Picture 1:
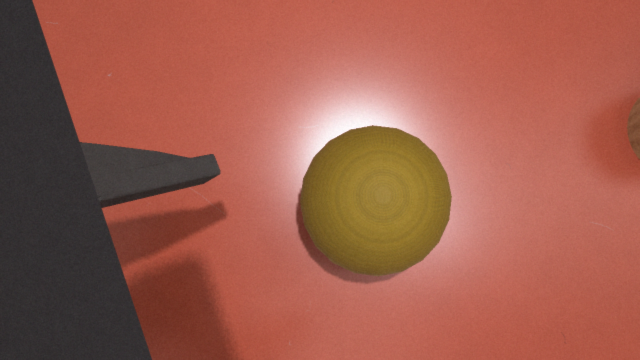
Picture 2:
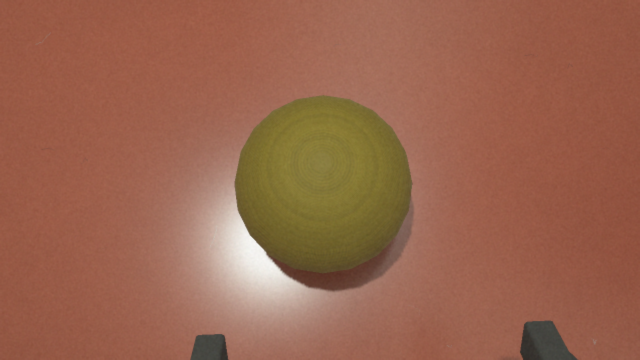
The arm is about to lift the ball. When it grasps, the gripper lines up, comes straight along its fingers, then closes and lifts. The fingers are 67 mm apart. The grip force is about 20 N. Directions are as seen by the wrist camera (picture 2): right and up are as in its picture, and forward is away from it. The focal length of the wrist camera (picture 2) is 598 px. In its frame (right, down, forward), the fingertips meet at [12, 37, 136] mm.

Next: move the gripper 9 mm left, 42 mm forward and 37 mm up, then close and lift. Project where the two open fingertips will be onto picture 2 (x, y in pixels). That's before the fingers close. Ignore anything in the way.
[220, 184] and [444, 175]

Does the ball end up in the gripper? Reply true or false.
true

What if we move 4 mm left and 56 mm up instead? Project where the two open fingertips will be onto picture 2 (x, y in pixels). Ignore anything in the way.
[207, 104] and [501, 91]

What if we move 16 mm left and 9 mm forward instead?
[165, 338] and [441, 327]

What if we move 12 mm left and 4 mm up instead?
[174, 330] and [468, 318]

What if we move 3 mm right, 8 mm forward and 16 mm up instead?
[242, 274] and [520, 262]

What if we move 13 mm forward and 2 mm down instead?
[235, 340] and [503, 329]

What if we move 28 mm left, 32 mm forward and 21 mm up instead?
[145, 241] and [383, 231]
